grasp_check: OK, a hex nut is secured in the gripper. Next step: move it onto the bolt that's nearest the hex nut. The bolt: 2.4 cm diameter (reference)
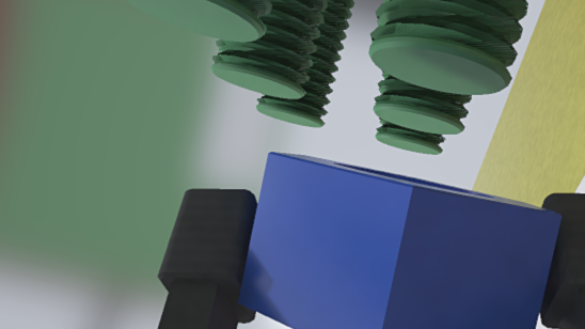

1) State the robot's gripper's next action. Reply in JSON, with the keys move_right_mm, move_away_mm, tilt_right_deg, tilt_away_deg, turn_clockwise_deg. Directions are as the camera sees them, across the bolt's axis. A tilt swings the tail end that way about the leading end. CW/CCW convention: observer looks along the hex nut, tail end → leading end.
{"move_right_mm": -0.2, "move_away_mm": 5.2, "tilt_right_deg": -1, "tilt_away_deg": -6, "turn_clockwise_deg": 0}
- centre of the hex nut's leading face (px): (413, 180)
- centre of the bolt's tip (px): (437, 73)
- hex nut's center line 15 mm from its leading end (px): (392, 277)
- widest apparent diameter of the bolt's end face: 137 px
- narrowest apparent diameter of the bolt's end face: 38 px
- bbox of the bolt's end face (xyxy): [371, 47, 504, 94]
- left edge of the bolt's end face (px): (371, 58)
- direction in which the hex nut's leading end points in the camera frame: [0.21, -0.98, -0.05]
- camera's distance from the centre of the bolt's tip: 8.8 cm
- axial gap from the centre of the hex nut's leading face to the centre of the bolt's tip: 17.9 mm
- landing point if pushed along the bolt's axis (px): (440, 64)
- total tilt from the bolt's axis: 6 degrees
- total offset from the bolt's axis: 5.2 mm
